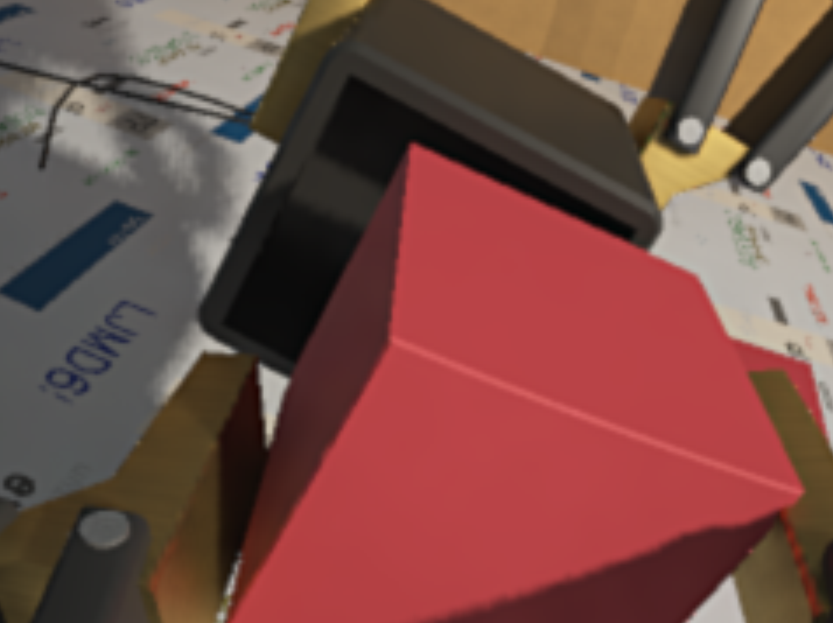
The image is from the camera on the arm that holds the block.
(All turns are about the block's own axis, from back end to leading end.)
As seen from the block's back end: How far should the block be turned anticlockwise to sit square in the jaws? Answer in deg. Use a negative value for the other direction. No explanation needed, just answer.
26.1
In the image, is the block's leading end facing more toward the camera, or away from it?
away
